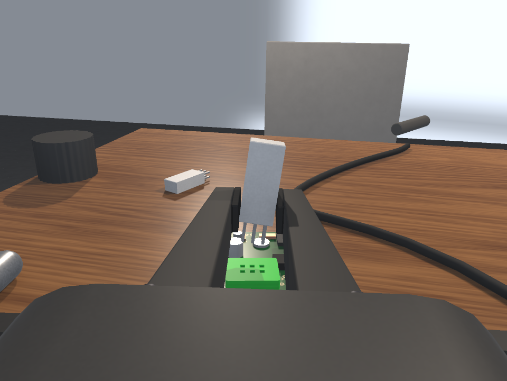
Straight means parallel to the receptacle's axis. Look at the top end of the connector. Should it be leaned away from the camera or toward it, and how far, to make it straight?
Toward the camera, 5 degrees

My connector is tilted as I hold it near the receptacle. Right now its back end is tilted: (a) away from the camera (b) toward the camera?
a

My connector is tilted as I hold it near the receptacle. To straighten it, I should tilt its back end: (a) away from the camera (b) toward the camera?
b

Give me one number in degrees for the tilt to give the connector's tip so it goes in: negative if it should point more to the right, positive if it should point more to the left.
-7°

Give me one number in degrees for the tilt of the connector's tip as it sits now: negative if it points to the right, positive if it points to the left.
+7°

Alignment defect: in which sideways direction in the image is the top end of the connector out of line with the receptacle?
Right
